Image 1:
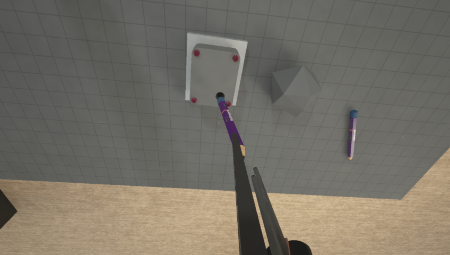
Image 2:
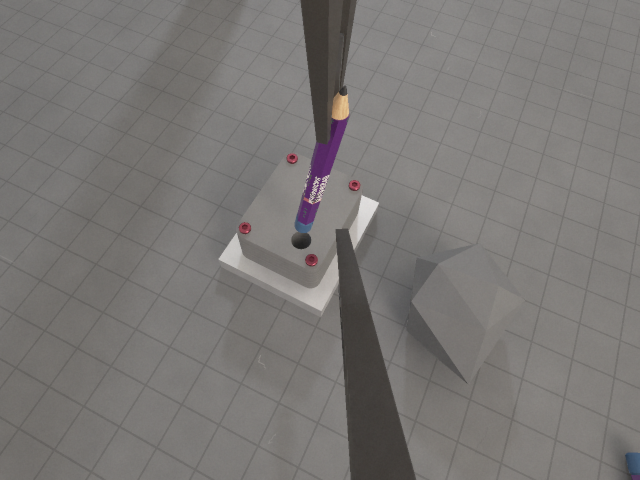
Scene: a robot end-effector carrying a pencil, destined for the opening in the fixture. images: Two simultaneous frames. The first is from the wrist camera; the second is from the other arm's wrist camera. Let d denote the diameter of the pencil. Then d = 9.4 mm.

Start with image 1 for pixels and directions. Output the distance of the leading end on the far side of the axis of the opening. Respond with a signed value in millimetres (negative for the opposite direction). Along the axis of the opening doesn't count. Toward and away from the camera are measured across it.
-1.3

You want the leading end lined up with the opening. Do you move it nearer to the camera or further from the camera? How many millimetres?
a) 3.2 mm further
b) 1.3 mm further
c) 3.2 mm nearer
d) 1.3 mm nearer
b

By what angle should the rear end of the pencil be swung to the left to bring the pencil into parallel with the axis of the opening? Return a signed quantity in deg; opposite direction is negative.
8

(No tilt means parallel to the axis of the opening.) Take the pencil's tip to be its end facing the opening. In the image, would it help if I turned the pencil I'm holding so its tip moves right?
Yes

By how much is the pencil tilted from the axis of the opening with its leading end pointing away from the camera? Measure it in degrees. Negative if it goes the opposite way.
0

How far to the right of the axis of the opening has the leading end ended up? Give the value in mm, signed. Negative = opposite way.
0.6
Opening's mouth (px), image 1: (220, 96)
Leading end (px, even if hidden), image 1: (220, 100)
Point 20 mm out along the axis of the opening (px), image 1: (220, 103)
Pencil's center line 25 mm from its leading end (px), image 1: (224, 110)
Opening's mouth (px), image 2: (301, 240)
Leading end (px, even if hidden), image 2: (302, 226)
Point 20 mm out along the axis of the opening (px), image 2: (300, 222)
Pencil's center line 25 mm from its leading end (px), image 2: (309, 203)
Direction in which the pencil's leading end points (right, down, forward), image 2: [-0.16, 0.42, 0.89]
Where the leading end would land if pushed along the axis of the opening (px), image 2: (303, 238)
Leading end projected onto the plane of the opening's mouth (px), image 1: (220, 95)
